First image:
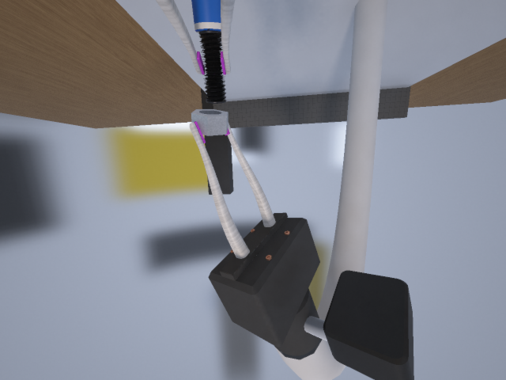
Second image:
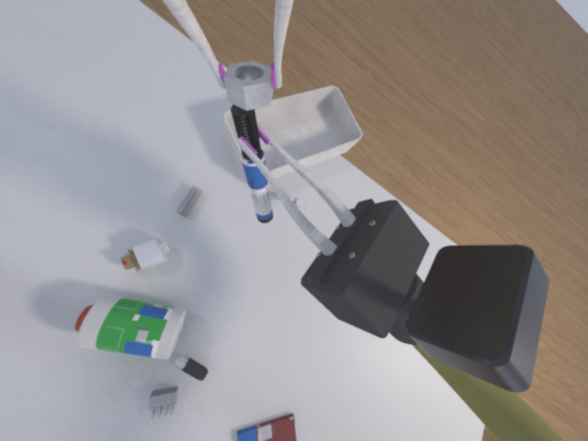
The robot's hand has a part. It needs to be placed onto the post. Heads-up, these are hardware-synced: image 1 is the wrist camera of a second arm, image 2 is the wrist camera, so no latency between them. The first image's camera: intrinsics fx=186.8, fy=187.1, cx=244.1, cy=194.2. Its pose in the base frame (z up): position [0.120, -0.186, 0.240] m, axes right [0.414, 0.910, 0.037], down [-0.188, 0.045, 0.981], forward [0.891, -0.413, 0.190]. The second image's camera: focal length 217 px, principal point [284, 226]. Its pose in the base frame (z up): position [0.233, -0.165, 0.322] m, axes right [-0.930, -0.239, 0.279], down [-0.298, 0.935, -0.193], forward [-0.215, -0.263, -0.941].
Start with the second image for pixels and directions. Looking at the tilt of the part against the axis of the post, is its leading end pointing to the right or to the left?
left
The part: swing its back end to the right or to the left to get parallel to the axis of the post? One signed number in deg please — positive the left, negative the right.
4
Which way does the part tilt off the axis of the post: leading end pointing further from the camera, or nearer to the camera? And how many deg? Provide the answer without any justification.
nearer, 1°
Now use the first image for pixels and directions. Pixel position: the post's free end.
[216, 101]
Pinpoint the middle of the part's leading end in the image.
[210, 112]
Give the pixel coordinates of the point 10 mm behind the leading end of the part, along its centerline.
[210, 126]
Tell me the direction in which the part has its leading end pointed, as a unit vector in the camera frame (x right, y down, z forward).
[0.07, -0.84, -0.54]
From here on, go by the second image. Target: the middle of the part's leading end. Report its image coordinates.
[251, 97]
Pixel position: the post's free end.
[242, 107]
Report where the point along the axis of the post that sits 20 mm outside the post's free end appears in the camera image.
[235, 73]
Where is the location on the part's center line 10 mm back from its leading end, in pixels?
[249, 79]
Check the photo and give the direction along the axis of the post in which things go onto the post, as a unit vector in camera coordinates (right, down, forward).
[0.03, 0.47, 0.88]
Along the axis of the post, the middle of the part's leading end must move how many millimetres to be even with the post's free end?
6.3 mm
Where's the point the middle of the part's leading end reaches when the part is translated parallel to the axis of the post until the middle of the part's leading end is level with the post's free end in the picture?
[252, 106]
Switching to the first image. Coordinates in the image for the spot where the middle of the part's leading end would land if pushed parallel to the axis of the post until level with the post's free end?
[209, 103]
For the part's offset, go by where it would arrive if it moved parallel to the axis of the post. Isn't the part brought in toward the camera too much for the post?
Yes
